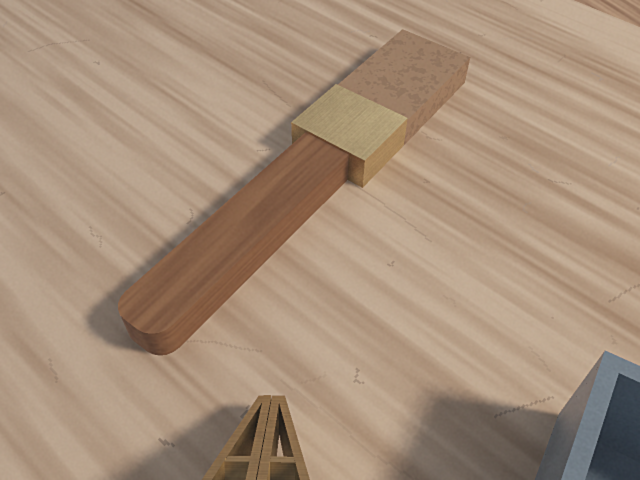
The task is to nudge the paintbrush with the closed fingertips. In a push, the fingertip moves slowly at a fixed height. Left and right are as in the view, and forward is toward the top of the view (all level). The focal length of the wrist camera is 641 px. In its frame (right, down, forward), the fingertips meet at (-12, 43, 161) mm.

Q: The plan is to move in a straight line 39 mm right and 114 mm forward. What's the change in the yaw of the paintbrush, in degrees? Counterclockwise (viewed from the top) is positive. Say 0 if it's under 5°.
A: 14
